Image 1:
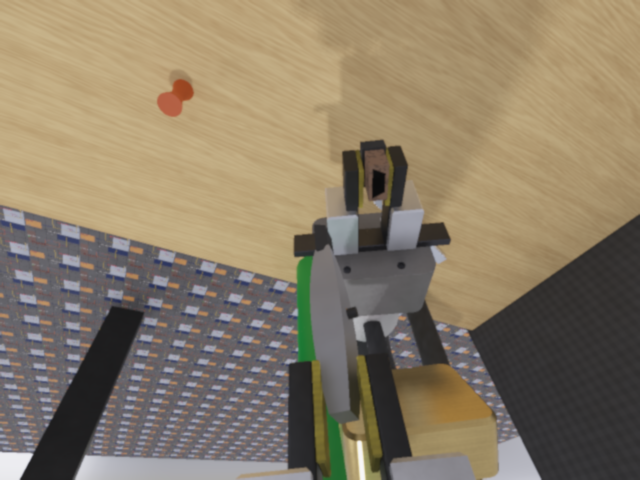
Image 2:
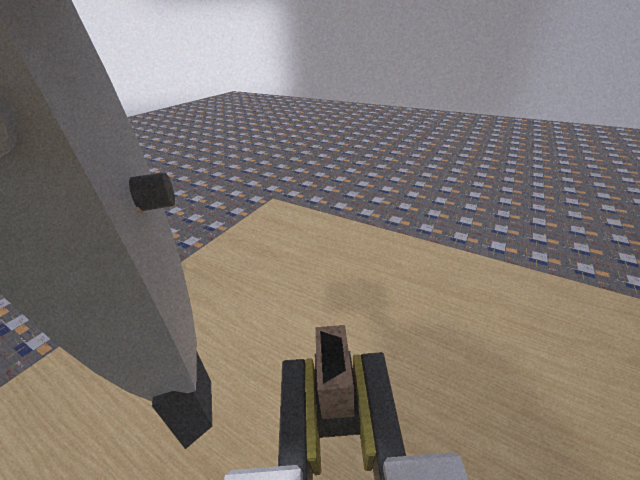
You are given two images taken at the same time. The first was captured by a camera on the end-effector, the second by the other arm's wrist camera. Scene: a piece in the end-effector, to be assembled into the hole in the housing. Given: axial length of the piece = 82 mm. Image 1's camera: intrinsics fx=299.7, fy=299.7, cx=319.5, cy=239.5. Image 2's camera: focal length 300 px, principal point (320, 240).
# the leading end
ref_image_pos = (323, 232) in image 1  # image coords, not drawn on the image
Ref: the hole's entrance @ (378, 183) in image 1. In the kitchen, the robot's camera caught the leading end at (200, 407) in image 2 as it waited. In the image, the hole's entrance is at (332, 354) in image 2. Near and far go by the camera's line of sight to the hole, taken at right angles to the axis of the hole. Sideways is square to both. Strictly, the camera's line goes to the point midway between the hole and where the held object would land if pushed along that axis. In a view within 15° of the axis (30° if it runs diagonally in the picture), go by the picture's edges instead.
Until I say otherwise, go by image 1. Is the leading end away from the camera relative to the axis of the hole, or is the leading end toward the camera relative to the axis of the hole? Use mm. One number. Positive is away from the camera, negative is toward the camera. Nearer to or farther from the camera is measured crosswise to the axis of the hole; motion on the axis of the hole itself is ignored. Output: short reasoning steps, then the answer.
Image 1: leading end at (323, 232), hole at (378, 183)
Image 2: leading end at (200, 407), hole at (332, 354)
Let g be the gap along the axis, d the offset away from image 1's camera, and s the offset to the right in image 1
s ≈ -30.3 mm
In image 1 it looks 13.8 mm out along the axis: 0.54 g + 0.82 d + 0.16 s = 13.8
In image 2 it looks -8.2 mm out along the axis: 0.55 g - 0.83 d + 0.09 s = -8.2
Solving: g = 12.2 mm, d = 14.7 mm
=> 14.7
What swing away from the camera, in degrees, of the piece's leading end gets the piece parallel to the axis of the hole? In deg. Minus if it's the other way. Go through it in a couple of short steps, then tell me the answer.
Leading end at (323, 232)
50 mm back along its center line: (333, 320)
If it were straight, that would be at (327, 319)
The difference has a component of 2.0 px away from the camera
At about 1.57 px/mm, that's 2.0 / 1.57 = 1.3 mm
Its tail end leans asin(1.3 / 50) = 1° that way, so its leading end points toward the camera
=> 1
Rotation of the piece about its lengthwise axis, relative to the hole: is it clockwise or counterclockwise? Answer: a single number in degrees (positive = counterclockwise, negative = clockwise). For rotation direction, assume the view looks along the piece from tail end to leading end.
15
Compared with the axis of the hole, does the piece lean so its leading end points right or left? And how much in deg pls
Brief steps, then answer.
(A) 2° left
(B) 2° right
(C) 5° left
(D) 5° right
Leading end at (323, 232)
50 mm back along its center line: (333, 320)
If it were straight, that would be at (327, 319)
The difference has a component of 5.3 px right
At about 2.67 px/mm, that's 5.3 / 2.67 = 2.0 mm
Its tail end leans asin(2.0 / 50) = 2° that way, so its leading end points left
=> A
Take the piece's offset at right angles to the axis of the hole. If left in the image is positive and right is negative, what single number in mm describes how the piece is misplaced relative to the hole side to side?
+30.3 mm
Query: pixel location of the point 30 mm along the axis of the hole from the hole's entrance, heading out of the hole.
(391, 222)
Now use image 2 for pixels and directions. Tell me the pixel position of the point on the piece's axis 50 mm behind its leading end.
(76, 192)
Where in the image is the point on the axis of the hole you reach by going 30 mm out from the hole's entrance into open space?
(325, 274)
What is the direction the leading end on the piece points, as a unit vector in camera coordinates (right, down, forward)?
[0.03, 0.80, 0.60]
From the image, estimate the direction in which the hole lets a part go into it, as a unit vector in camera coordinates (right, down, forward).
[0.08, 0.81, 0.58]
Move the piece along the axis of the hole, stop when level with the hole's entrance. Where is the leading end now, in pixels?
(216, 433)
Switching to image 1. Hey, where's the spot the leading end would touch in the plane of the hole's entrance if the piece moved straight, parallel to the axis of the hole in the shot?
(323, 218)
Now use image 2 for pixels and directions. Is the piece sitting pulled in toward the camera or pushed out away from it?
Pulled in toward the camera, 7.4 mm.
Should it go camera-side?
No.
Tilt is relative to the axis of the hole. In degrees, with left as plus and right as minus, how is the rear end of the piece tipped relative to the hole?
-2°
